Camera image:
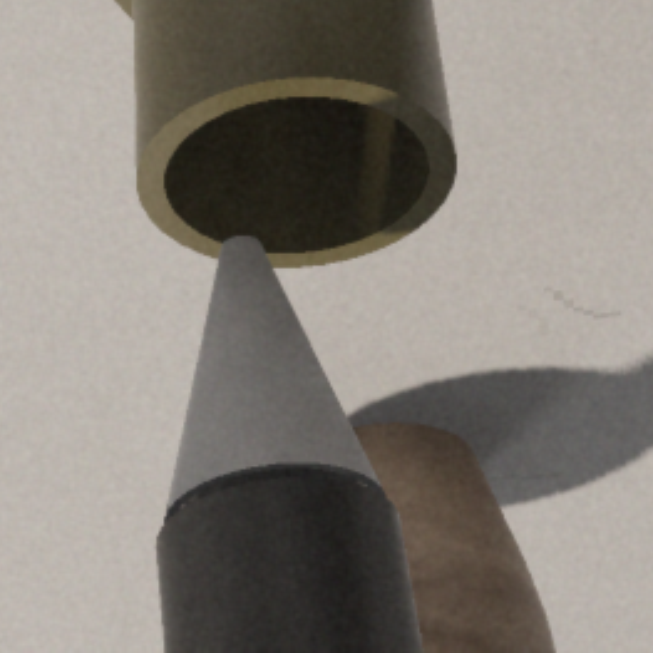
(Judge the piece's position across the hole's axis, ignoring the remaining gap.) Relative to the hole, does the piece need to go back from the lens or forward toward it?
Forward toward the lens, 3.4 mm.
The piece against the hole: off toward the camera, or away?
away
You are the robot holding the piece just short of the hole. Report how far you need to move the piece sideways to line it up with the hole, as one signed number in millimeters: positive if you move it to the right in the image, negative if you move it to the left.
+3.3 mm
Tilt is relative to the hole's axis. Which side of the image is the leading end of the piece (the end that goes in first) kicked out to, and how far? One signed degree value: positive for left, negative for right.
3°
